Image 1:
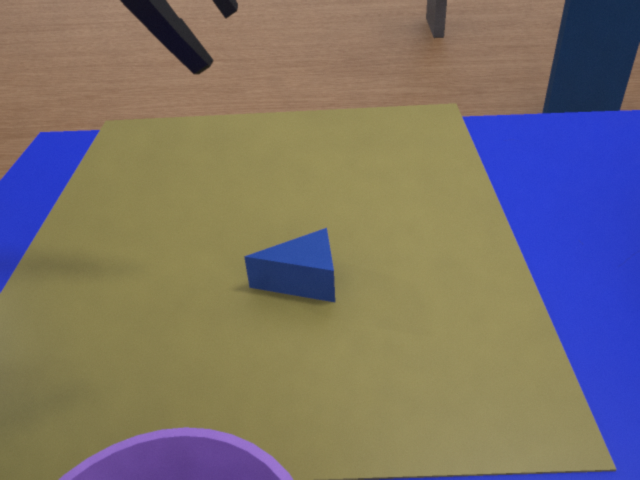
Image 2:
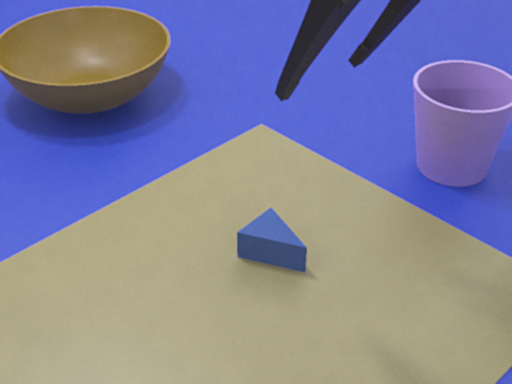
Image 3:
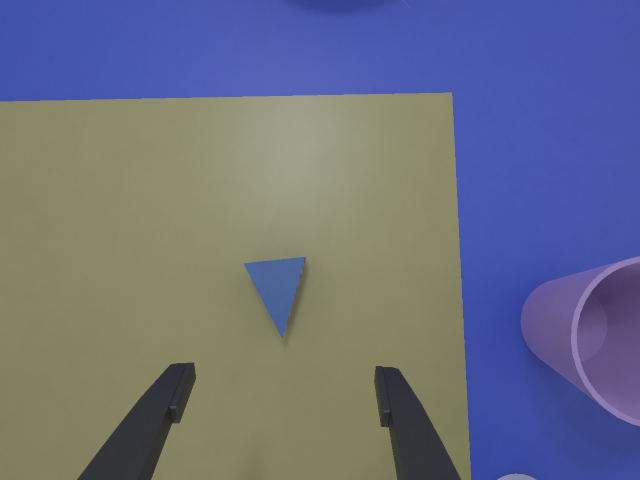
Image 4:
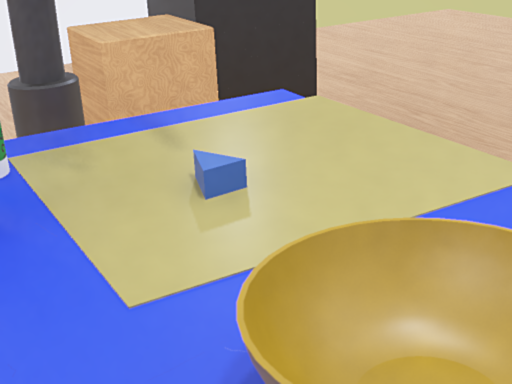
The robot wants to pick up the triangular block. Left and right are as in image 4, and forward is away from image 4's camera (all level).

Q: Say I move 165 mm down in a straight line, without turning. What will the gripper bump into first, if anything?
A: The table
